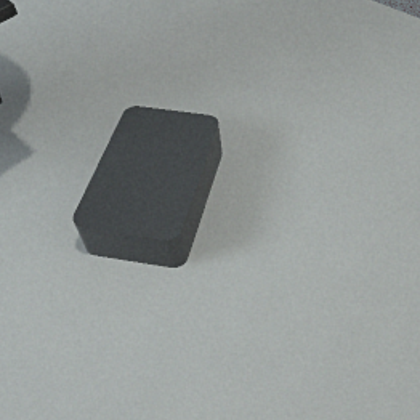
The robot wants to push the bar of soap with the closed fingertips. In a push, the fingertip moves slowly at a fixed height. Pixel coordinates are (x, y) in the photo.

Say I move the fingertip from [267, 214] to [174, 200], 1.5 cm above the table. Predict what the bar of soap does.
It slides, and turns clockwise by about 15° (seen from above).
